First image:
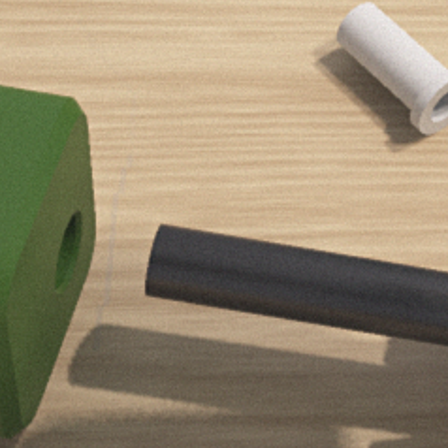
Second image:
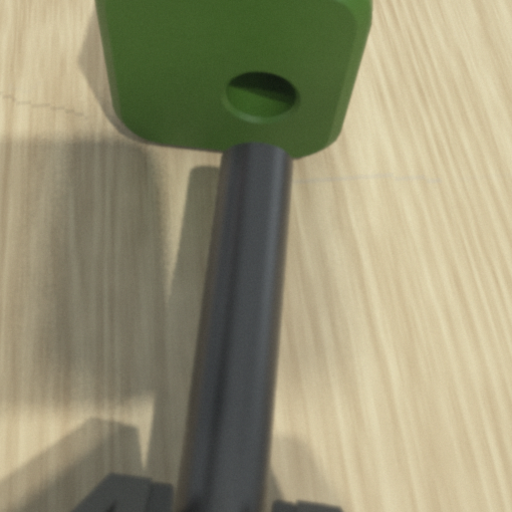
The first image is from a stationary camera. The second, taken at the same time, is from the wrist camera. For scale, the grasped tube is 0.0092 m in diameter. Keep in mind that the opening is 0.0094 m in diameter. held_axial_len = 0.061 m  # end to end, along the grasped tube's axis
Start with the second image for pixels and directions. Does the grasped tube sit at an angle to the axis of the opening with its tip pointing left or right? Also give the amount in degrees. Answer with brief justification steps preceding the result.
Tip at [256, 163]
30 mm back along its center line: [231, 400]
If it were straight, that would be at [228, 398]
The difference has a component of 3.7 px right
At about 9.52 px/mm, that's 3.7 / 9.52 = 0.4 mm
Its rear end leans asin(0.4 / 30) = 1° that way, so its tip points left
Answer: left, 1°
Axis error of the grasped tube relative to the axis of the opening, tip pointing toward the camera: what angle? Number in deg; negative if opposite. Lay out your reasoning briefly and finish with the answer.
If it were straight, the grasped tube would be seen about 56° from end-on
It's seen about 57° from end-on
Its rear end leans 57 - 56 = 1° away from the camera, so its tip points toward the camera
Answer: 1
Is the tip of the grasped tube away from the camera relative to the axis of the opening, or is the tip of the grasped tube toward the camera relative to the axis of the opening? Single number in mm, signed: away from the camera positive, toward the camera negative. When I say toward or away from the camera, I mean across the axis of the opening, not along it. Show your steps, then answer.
The second image: tip at [256, 163], opening at [260, 98]
The first image: tip at [154, 259], opening at [69, 252]
Let g be the gap along the axis, d the offset away from the second image's camera, and s the offset to the right in the second image
s ≈ 0.6 mm
In the second image it looks 8.0 mm out along the axis: 0.77 g + 0.64 d = 8.0
In the first image it looks 10.5 mm out along the axis: 0.97 g + 0.18 d + 0.12 s = 10.5
Solving: g = 10.9 mm, d = -0.6 mm
Answer: -0.6
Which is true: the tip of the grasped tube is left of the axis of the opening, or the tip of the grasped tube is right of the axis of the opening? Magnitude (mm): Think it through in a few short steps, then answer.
Tip at [256, 163], opening at [260, 98]
Gap along the axis ≈ 10.8 mm
Pushed straight in, it lands at [265, 96]
Its miss has a component of 4.3 px right
Scale that way ≈ 7.54 px/mm
Offset = 4.3 / 7.54 = 0.6 mm
Answer: right, 0.6 mm
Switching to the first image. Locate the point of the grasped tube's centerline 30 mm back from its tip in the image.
[388, 298]
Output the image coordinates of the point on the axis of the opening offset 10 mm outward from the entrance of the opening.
[147, 265]
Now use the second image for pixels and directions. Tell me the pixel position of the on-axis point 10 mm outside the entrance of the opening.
[252, 160]
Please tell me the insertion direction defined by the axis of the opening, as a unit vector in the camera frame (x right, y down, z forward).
[0.14, -0.86, 0.48]
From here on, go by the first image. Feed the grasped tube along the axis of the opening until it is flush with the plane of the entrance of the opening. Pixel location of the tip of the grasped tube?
[70, 245]
